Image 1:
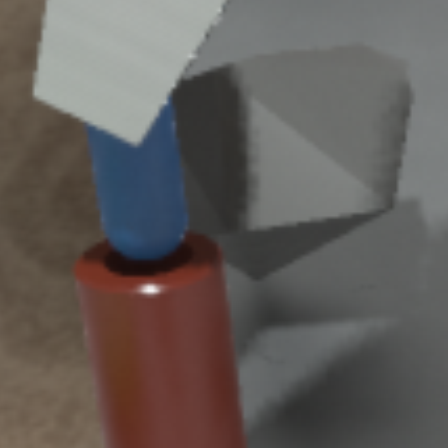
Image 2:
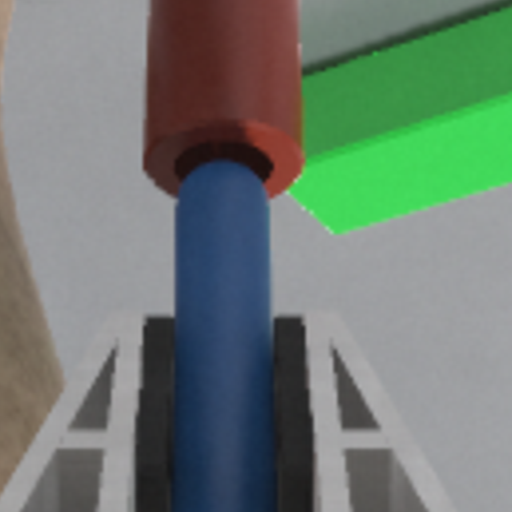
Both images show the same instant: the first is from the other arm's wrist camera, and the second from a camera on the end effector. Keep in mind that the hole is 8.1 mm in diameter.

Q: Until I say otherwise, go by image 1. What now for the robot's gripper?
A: It's lined up and straight, so push it straight in.
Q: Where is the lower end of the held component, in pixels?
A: (150, 255)
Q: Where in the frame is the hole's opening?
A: (148, 257)
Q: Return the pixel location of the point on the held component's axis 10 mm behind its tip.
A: (134, 151)
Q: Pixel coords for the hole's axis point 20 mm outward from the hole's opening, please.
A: (116, 42)
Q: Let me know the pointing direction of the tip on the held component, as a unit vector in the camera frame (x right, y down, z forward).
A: [0.02, 0.86, 0.51]
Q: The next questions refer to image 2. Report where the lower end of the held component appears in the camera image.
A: (222, 168)
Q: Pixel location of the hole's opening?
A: (223, 167)
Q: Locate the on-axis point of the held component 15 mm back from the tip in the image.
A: (223, 343)
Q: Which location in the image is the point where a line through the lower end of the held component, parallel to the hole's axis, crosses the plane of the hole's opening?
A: (222, 166)
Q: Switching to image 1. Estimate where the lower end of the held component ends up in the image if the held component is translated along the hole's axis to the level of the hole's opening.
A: (150, 256)
